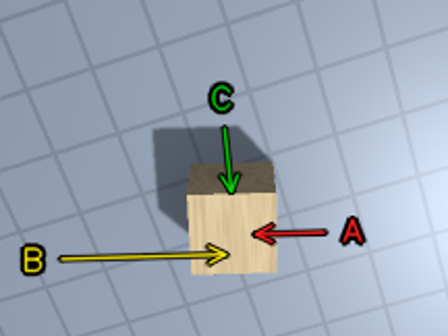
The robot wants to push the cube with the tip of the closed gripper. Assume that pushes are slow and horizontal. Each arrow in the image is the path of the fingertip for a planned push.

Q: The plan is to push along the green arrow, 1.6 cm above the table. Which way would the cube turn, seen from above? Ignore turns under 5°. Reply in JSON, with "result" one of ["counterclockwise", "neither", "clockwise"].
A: {"result": "neither"}
